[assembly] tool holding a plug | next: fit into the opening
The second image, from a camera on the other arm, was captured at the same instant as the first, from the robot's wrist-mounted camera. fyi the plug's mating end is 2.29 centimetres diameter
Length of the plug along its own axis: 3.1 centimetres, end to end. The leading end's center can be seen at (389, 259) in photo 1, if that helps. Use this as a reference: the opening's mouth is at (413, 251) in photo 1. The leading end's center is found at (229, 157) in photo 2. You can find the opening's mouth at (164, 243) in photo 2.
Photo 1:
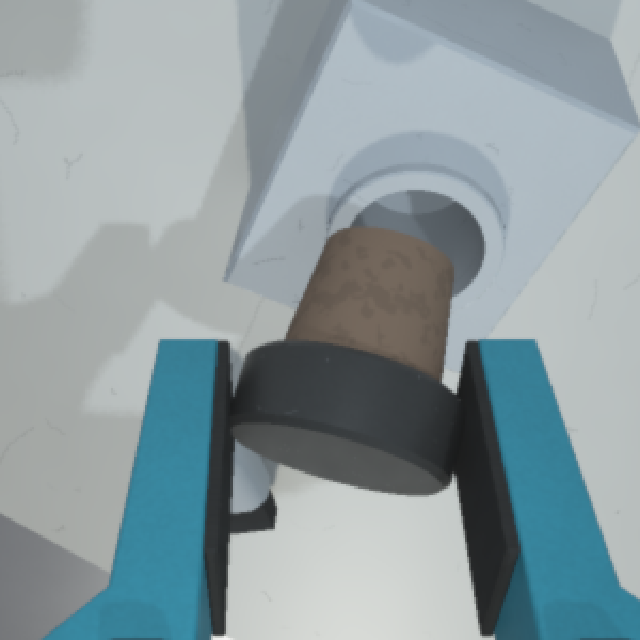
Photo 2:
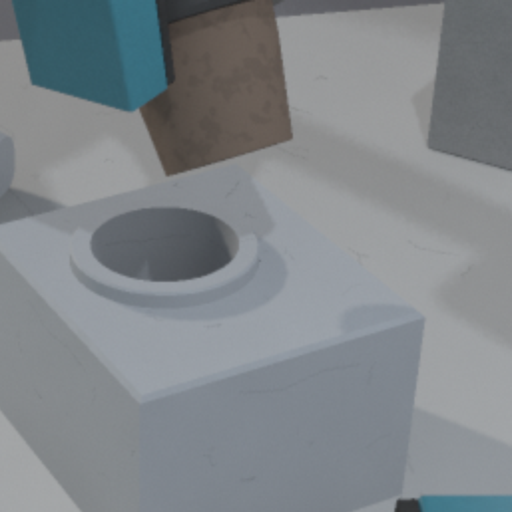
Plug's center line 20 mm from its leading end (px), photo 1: (355, 386)
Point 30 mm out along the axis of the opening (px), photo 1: (410, 371)
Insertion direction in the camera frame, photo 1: [0.12, -0.66, 0.74]
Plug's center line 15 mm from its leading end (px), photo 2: (202, 56)
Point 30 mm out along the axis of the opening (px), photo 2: (166, 58)
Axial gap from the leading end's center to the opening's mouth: 15.7 mm
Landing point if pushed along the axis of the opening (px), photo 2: (225, 251)
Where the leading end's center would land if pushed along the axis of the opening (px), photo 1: (393, 203)
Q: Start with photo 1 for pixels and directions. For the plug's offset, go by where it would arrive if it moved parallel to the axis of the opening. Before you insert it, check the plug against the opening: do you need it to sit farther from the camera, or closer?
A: Farther
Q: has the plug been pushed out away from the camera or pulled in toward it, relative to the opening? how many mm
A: pulled in toward the camera, 9.0 mm
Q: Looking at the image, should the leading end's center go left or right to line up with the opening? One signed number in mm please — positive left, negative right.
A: -3.7
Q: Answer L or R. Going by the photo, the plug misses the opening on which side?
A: L
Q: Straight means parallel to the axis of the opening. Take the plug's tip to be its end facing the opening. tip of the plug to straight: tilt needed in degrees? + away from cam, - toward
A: +31°
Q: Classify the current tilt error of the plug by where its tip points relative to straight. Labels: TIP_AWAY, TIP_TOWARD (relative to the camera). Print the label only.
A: TIP_TOWARD
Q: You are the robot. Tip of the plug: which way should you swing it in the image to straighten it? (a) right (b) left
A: b
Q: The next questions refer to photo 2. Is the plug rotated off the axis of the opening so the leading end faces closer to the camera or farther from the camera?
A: Closer
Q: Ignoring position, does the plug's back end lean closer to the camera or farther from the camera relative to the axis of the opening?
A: Farther
